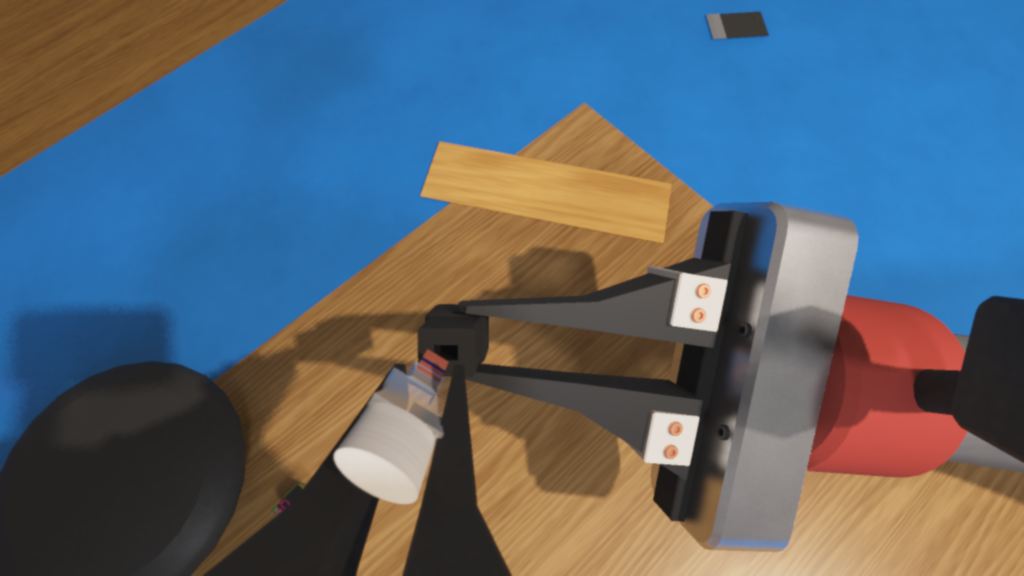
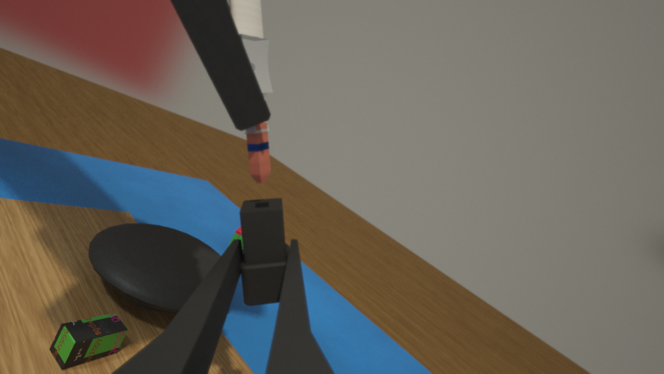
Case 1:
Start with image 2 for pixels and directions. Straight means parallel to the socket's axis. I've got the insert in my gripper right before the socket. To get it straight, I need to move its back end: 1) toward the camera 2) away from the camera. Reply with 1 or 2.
2
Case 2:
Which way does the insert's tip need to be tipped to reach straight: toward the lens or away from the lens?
Toward the lens, by 2°.
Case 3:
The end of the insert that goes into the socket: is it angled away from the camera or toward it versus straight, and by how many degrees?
Away from the camera, 2°
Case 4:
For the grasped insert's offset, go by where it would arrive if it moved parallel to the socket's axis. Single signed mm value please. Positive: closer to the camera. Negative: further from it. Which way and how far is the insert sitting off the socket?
-1.6
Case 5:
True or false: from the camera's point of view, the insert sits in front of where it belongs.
False
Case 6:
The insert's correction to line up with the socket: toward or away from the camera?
Toward
